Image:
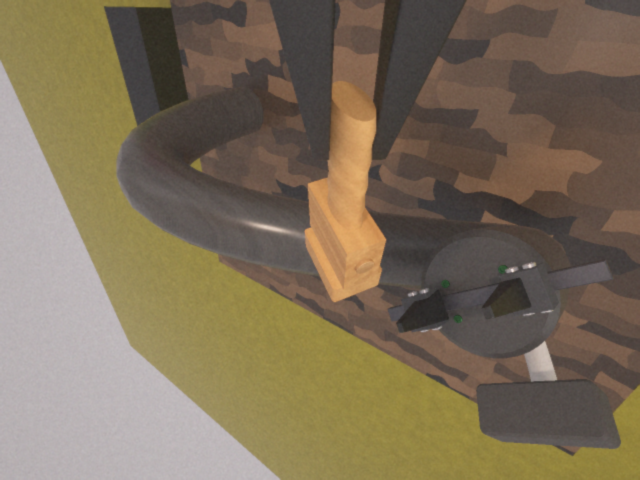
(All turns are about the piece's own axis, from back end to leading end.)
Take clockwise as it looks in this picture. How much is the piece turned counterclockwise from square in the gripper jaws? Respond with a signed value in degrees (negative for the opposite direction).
+22

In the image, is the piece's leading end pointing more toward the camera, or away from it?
away

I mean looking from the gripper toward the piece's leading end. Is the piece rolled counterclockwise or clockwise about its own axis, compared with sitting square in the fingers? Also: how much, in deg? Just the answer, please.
counterclockwise, 22 deg
